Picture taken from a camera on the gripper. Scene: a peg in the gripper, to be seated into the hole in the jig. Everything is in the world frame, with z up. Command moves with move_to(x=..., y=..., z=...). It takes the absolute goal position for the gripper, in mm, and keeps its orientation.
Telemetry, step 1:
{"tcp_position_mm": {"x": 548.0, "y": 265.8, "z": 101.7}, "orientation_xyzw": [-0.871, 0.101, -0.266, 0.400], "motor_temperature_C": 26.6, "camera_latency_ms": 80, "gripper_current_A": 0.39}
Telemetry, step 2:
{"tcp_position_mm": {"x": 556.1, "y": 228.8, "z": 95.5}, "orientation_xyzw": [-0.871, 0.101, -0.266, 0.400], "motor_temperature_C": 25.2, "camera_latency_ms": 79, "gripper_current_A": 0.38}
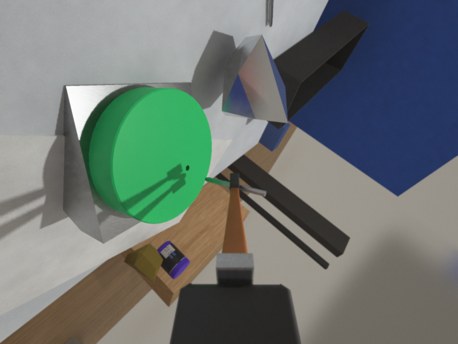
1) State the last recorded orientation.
[-0.871, 0.101, -0.266, 0.400]
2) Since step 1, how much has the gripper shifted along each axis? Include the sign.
{"x": 8.1, "y": -37.0, "z": -6.2}
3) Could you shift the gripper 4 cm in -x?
move_to(x=516.1, y=228.8, z=95.5)
